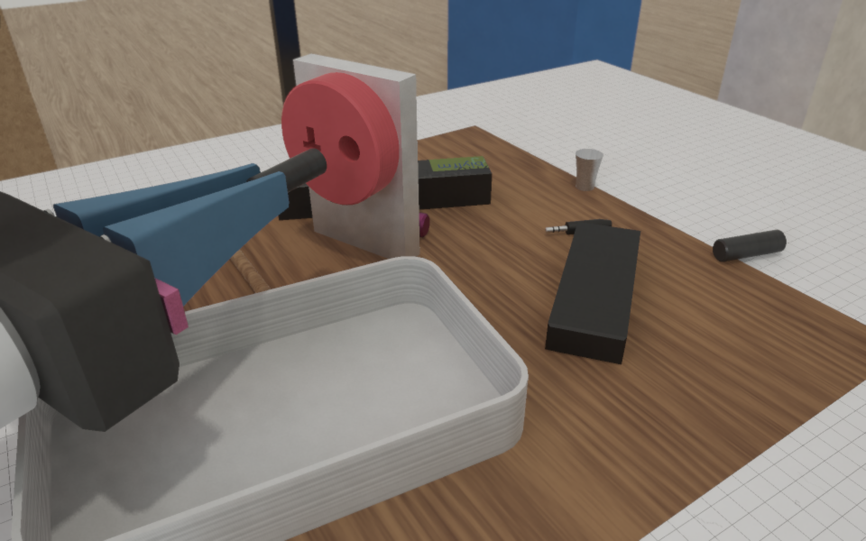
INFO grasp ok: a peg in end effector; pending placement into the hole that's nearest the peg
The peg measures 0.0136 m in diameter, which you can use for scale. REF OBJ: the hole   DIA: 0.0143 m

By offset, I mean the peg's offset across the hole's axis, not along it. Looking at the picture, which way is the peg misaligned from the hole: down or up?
Up

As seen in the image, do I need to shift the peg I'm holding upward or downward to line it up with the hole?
downward

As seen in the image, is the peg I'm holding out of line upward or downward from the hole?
upward

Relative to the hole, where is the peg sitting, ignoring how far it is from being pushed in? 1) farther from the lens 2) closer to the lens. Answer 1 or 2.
2

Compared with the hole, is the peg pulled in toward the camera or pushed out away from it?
Pulled in
